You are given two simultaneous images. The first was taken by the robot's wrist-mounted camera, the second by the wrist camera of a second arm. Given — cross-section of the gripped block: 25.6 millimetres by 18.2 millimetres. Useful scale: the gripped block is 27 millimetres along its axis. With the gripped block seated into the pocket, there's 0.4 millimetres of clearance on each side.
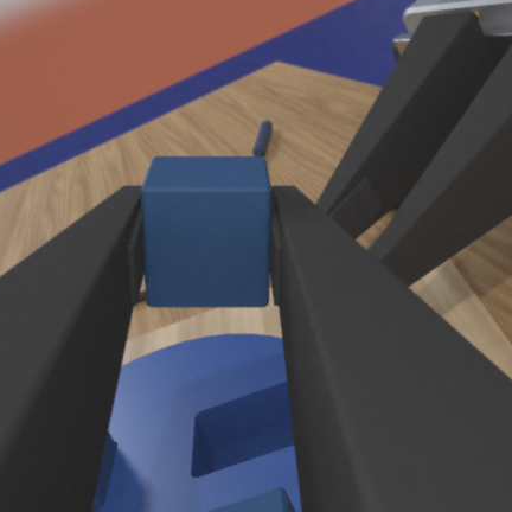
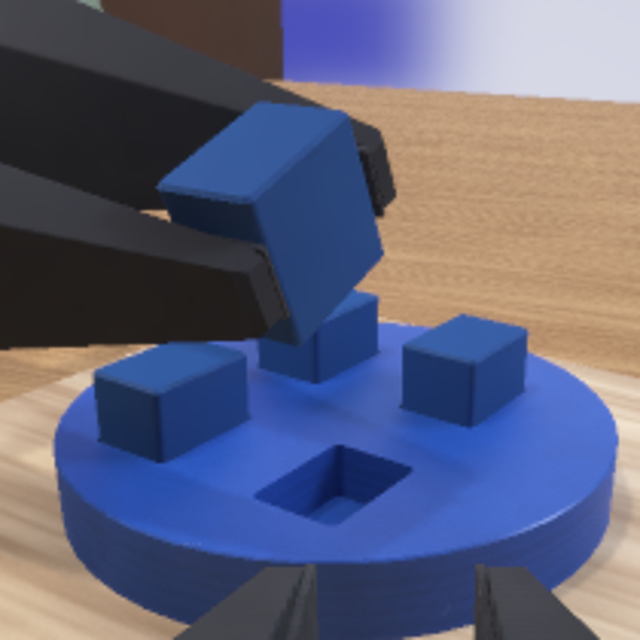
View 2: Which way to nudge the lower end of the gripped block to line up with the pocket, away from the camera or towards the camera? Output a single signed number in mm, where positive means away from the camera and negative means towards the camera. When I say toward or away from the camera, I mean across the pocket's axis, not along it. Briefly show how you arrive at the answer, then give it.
View 2: bottom at (302, 291), pocket at (335, 482)
View 1: bottom at (208, 284), pocket at (244, 426)
Let g be the gap along the axis, d the offset away from view 2's camera, and s the offset to the right in view 2
s ≈ -5.2 mm
In view 2 it looks 31.4 mm out along the axis: 0.88 g + 0.48 d + 0.01 s = 31.4
In view 1 it looks 6.6 mm across the axis (right is positive): -0.94 d - 0.33 s = 6.6
Solving: g = 38.6 mm, d = -5.2 mm
So: 5.2
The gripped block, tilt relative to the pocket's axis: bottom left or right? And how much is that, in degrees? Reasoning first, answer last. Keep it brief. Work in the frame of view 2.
Bottom at (302, 291)
20 mm back along its center line: (266, 185)
If it were straight, that would be at (299, 168)
The difference has a component of 31.9 px left
At about 6.58 px/mm, that's 31.9 / 6.58 = 4.8 mm
Its back end leans asin(4.8 / 20) = 14° that way, so its bottom points right
So: 14° right
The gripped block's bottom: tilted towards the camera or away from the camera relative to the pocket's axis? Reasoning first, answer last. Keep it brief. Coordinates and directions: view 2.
If it were straight, the gripped block would be seen about 73° from end-on
It's seen about 56° from end-on
Its back end leans 73 - 56 = 17° towards the camera, so its bottom points away from the camera
So: away
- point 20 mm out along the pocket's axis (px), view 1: (211, 359)
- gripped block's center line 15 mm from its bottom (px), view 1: (208, 221)
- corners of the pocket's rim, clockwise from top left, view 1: (195, 413), (291, 379), (301, 442), (190, 480)
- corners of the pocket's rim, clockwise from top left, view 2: (248, 496), (337, 443), (417, 468), (334, 528)
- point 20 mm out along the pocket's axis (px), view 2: (334, 382)
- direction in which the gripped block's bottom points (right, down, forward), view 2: [0.18, 0.72, 0.67]
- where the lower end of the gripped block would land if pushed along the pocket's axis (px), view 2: (307, 496)
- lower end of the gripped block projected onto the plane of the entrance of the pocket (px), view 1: (272, 420)
